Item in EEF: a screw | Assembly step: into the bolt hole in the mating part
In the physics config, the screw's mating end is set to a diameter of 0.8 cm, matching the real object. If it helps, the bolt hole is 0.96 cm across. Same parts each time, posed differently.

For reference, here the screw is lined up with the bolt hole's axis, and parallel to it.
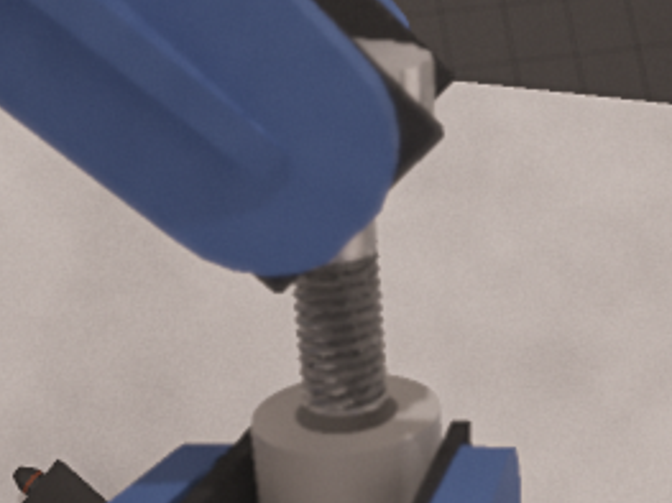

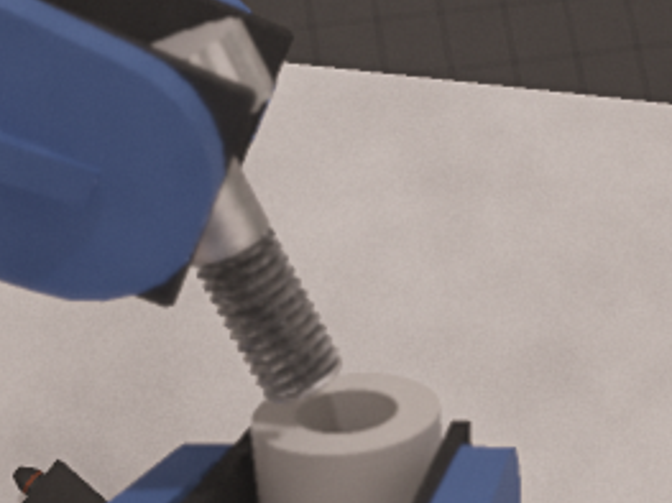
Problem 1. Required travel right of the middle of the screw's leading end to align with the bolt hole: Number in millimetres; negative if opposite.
3

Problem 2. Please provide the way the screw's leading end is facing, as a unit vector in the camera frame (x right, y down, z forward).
[0.35, 0.85, 0.39]

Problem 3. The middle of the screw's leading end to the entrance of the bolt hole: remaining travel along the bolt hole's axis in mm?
3 mm

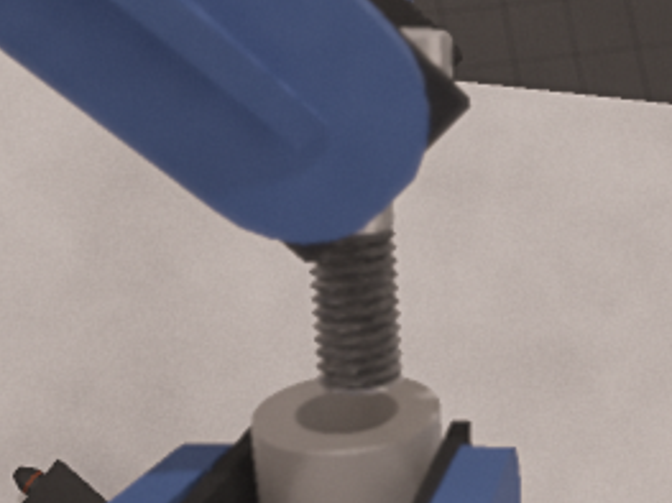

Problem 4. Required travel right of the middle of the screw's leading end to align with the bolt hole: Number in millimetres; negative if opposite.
-1

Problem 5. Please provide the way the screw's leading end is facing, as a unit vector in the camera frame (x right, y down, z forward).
[0.01, 0.97, 0.24]

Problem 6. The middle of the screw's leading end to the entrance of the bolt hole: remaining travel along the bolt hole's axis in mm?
3 mm

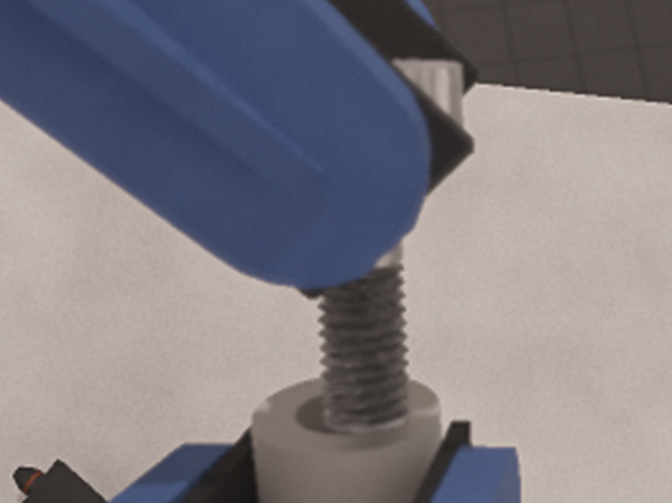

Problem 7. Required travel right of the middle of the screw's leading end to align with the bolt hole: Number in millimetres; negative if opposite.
-2

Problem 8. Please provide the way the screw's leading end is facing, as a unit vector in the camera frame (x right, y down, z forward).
[0.01, 0.98, 0.21]

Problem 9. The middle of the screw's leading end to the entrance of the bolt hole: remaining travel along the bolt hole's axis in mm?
1 mm

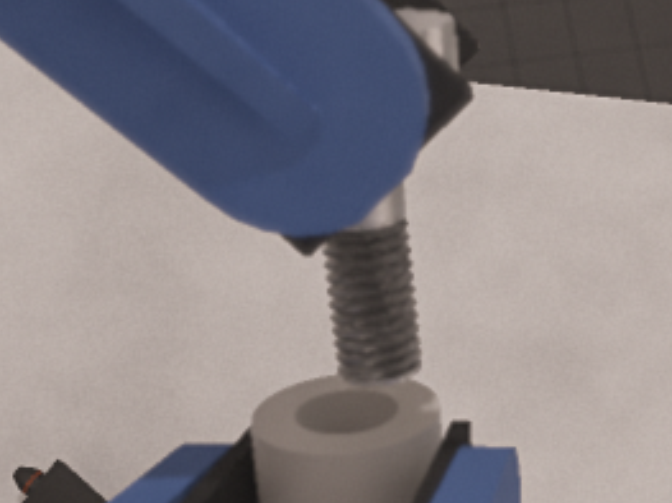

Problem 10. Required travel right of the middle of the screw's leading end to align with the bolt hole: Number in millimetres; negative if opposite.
-3

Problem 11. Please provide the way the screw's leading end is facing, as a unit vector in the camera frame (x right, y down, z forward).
[0.04, 0.95, 0.32]

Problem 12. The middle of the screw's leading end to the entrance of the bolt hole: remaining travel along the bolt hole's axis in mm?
4 mm

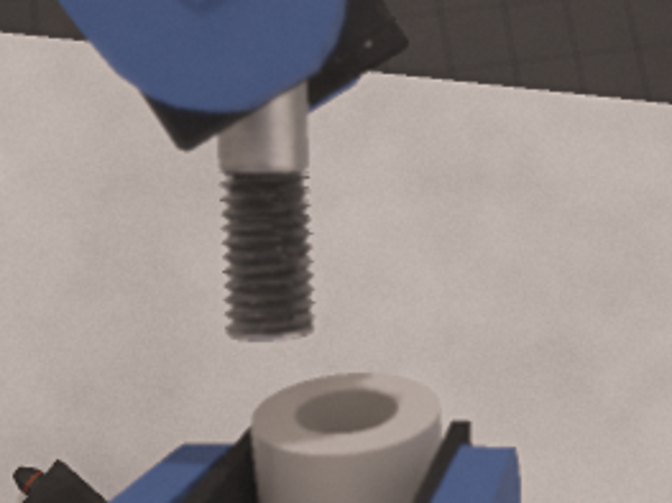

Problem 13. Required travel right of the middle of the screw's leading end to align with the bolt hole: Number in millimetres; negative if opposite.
6

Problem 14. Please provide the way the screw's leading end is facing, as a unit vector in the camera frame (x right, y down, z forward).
[0.00, 0.99, 0.15]

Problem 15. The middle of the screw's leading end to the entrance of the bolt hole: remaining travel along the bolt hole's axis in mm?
9 mm

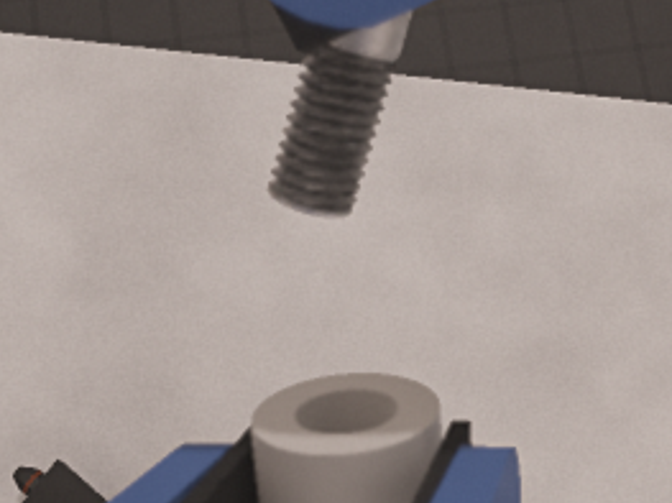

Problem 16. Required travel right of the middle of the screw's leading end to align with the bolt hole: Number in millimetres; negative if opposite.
2

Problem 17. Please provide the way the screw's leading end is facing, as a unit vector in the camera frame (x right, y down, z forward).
[-0.33, 0.91, 0.26]

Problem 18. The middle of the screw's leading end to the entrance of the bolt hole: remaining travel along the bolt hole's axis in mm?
20 mm

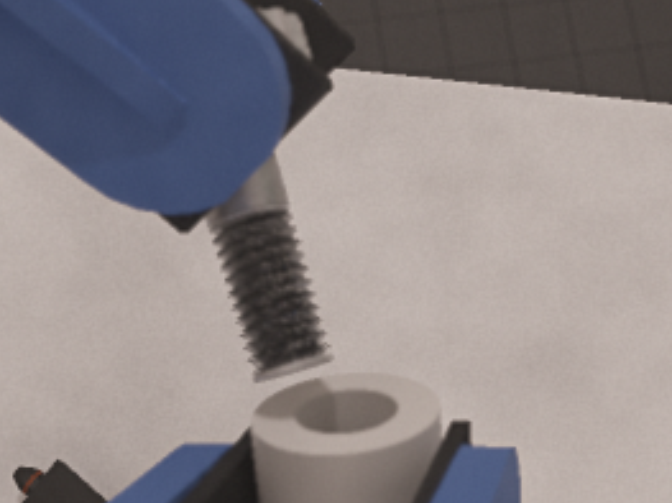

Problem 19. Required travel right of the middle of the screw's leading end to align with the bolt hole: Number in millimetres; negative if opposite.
4

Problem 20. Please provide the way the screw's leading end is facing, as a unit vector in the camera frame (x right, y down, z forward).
[0.29, 0.96, -0.05]

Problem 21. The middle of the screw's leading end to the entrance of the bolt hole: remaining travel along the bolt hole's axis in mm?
4 mm
